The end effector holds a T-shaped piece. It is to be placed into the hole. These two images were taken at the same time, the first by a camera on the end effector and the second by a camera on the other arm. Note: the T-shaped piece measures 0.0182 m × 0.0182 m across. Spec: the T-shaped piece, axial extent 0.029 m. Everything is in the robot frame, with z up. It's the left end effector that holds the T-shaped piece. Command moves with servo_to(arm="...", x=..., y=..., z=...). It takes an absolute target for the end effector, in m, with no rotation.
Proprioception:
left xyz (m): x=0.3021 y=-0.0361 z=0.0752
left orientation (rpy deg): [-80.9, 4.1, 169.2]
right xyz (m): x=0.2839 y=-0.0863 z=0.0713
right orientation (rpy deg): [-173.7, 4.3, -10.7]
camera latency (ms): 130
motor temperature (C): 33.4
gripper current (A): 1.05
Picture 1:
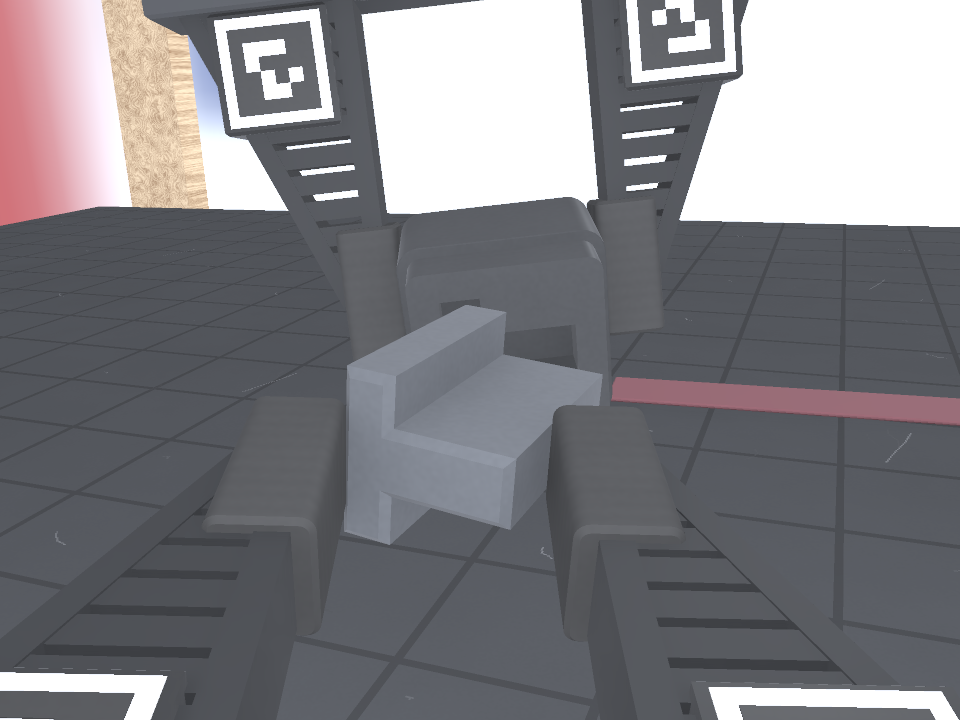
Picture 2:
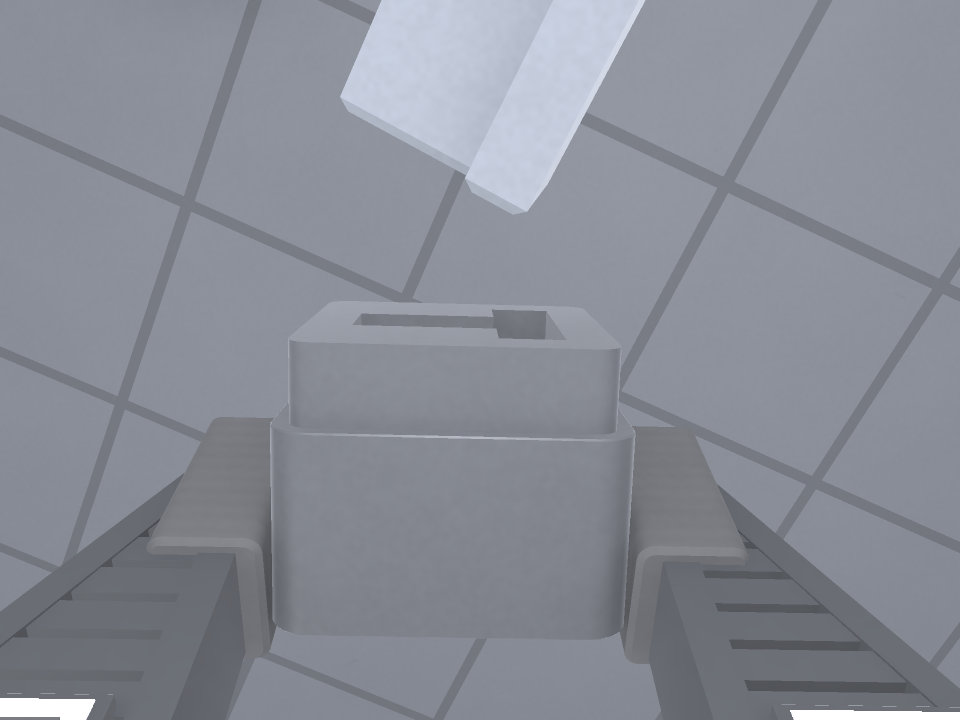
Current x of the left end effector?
0.3021
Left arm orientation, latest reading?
[-80.9, 4.1, 169.2]
